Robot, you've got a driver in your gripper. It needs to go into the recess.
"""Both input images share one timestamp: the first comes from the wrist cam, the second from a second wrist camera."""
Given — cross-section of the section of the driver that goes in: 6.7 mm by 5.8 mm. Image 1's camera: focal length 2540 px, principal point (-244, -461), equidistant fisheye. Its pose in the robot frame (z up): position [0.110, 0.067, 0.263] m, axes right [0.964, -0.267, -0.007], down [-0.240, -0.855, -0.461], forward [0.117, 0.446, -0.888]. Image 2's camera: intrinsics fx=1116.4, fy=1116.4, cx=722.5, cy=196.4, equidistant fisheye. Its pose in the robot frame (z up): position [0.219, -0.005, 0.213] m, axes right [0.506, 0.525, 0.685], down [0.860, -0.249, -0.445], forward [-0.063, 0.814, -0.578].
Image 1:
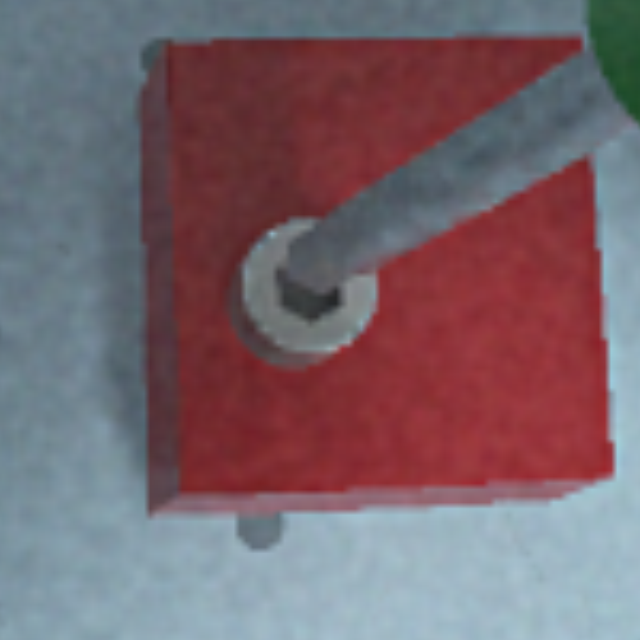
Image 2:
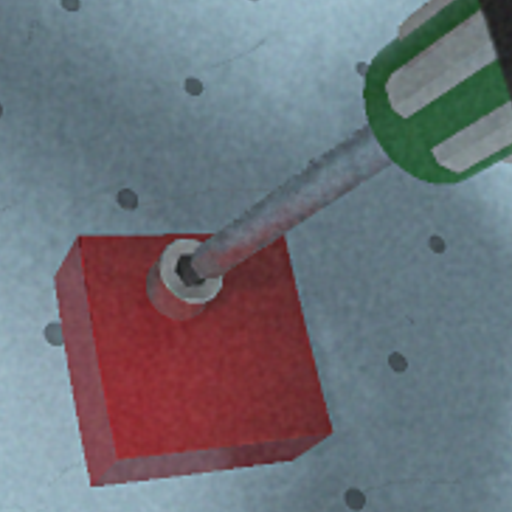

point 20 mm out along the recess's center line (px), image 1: (357, 241)
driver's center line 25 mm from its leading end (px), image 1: (419, 201)
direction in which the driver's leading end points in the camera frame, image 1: [-0.15, 0.45, 0.88]
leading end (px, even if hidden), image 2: (205, 263)
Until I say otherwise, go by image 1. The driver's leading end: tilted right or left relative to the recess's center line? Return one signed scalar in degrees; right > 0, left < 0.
-8.8
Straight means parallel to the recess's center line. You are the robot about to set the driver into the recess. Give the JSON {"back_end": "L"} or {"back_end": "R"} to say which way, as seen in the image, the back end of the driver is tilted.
{"back_end": "R"}
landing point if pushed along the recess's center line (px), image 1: (310, 266)
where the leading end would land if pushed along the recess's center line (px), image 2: (201, 269)
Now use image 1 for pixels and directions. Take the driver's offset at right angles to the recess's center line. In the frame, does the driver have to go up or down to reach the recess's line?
It has to go down in the frame.
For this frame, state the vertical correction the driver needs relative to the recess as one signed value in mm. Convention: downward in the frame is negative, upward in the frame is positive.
-2 mm
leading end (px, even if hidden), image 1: (316, 260)
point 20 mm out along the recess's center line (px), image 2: (230, 223)
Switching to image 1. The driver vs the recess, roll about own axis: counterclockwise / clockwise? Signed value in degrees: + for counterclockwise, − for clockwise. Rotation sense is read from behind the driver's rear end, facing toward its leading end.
+1.7
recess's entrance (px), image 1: (311, 285)
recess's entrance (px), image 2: (192, 269)
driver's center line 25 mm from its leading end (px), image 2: (260, 225)
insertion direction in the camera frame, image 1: [0.01, 0.46, 0.89]
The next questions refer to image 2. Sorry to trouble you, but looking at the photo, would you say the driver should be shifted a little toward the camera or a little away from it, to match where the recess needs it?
toward
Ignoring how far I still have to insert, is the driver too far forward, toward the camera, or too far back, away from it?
It's too far back.
